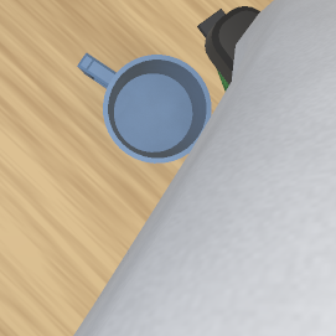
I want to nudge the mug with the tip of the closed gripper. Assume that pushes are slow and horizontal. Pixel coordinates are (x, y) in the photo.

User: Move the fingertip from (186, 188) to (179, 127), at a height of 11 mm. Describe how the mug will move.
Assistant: It slides, and turns counterclockwise by about 30° (seen from above).
